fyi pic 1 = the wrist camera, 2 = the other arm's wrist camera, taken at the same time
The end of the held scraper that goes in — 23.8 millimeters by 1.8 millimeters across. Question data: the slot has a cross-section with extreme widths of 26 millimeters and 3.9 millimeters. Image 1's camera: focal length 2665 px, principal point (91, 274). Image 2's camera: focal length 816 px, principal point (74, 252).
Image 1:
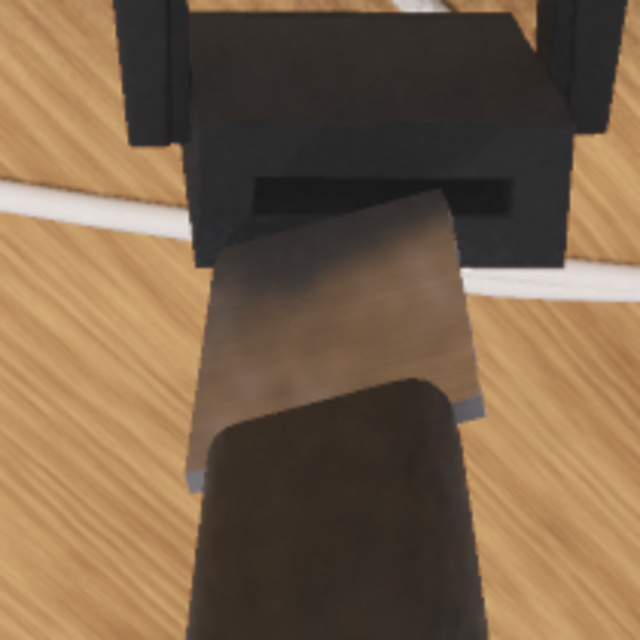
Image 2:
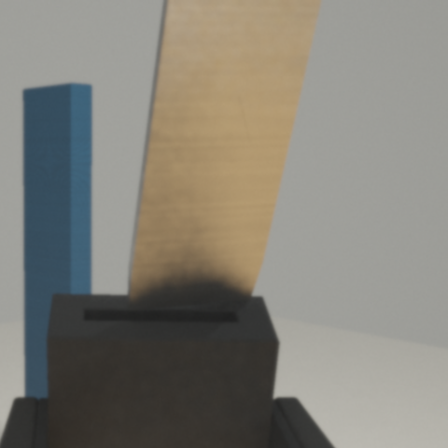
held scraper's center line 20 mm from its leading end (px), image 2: (208, 199)

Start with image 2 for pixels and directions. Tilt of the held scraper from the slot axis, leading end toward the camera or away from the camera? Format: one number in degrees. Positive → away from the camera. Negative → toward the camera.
4

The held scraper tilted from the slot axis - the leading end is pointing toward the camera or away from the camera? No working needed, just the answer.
away
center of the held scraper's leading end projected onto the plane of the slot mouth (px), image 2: (189, 308)
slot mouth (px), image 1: (383, 197)
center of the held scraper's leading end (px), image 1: (331, 222)
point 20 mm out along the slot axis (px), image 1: (407, 267)
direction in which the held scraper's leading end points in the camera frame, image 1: [0.08, -0.29, 0.95]
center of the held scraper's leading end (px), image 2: (189, 304)
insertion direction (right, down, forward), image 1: [-0.01, -0.36, 0.93]
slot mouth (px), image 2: (159, 315)

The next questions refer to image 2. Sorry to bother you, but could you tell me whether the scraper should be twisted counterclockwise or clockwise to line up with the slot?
Clockwise

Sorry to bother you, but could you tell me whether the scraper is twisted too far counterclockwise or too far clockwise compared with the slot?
Counterclockwise
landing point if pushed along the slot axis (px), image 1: (330, 219)
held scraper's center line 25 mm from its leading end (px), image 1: (332, 295)

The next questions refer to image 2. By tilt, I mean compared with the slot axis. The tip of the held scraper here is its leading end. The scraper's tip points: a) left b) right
a

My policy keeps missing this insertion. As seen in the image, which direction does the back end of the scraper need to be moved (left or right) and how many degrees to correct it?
Left, 6 degrees
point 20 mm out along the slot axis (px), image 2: (164, 205)

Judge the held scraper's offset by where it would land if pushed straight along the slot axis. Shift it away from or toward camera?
Toward

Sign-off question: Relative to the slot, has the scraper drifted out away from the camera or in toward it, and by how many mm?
Out away from the camera, 2.9 mm

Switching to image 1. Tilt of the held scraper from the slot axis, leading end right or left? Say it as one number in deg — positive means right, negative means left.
4
